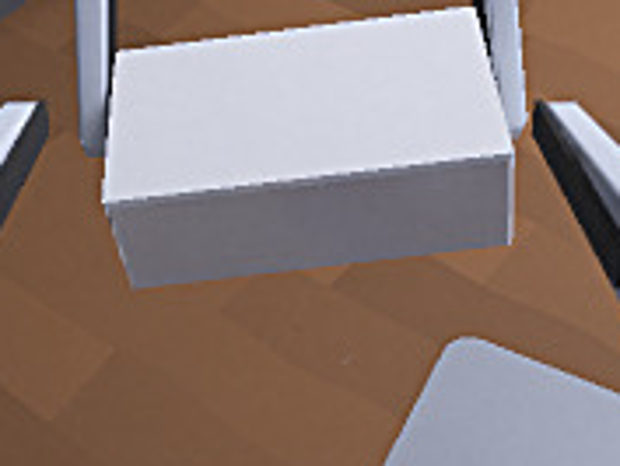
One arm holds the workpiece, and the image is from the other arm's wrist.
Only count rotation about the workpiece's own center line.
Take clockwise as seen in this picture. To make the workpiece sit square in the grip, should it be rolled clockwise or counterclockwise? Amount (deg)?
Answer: Clockwise, 6°
